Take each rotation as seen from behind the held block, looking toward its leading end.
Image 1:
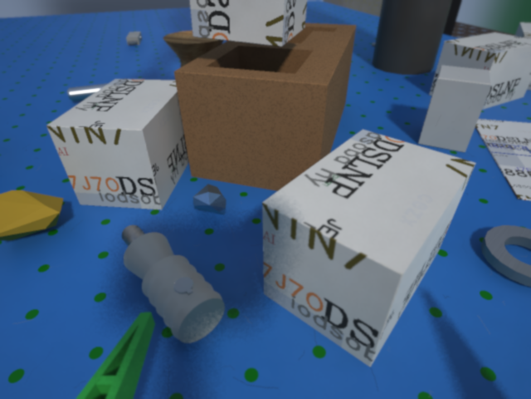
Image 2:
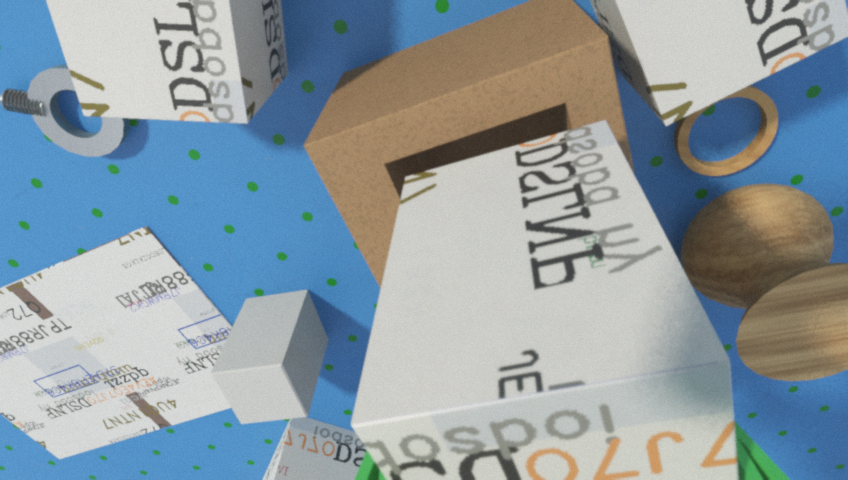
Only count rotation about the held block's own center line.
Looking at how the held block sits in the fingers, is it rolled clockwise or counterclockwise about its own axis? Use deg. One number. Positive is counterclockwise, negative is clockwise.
17

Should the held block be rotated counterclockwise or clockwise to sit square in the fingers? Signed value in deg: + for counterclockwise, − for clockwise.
-17
